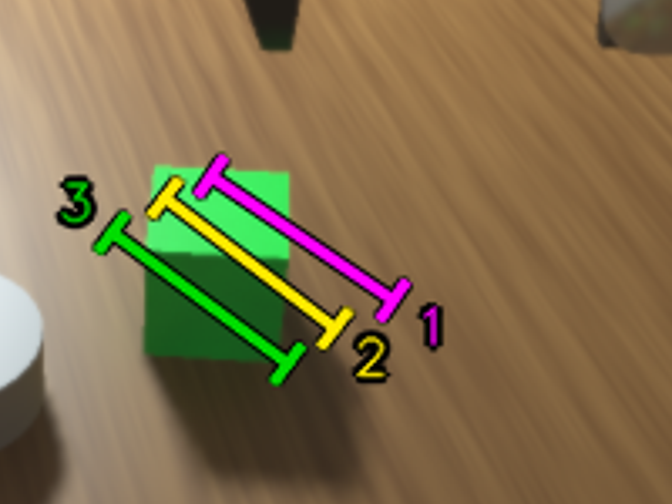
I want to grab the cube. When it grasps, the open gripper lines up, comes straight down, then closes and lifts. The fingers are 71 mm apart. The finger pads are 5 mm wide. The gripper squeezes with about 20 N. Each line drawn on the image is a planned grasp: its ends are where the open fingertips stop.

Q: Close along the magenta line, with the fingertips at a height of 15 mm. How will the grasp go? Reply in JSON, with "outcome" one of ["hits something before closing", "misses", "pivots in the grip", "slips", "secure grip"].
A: {"outcome": "slips"}
